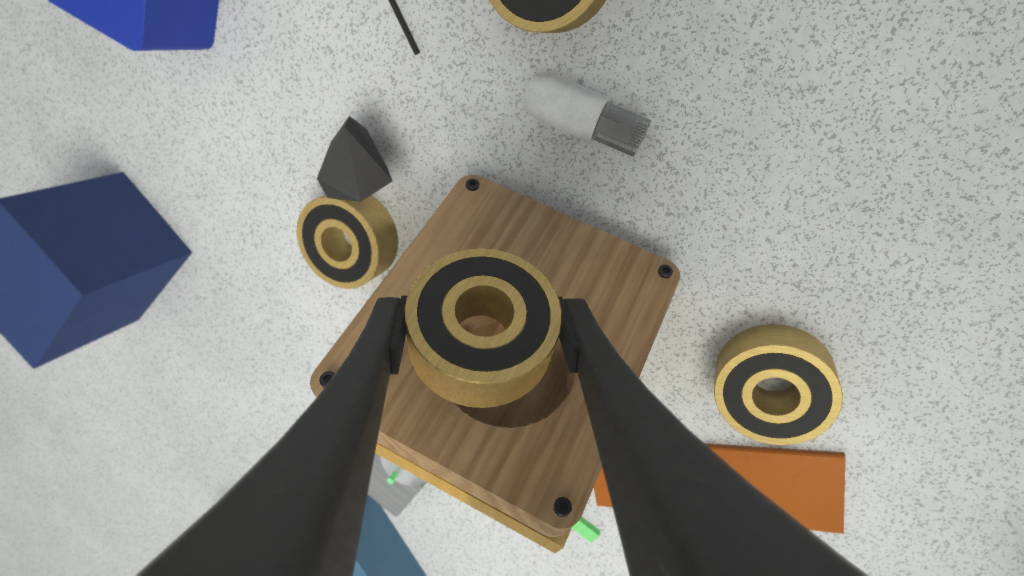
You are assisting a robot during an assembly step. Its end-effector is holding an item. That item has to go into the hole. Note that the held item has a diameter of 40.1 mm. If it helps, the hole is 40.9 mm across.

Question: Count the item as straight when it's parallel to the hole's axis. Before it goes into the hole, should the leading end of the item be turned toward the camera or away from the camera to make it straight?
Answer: away
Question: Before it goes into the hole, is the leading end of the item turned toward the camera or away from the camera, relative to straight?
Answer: toward
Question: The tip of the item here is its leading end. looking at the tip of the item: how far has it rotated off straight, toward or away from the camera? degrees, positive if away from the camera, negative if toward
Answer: -2.9°
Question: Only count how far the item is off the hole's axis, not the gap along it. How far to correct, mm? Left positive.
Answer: -8.4 mm
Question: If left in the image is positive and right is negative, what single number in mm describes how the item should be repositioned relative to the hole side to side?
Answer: -8.4 mm
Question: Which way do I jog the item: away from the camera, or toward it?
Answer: away
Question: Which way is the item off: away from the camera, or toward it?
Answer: toward
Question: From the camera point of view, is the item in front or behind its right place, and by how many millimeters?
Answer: In front, 1.3 mm
